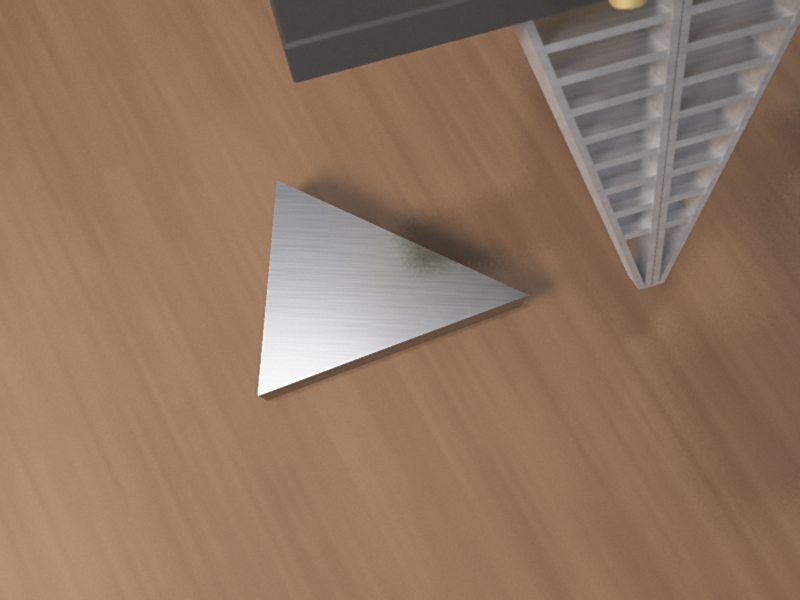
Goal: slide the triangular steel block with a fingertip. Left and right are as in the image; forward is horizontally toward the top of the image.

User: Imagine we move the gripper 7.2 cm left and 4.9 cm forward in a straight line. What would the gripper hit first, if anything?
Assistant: Nothing
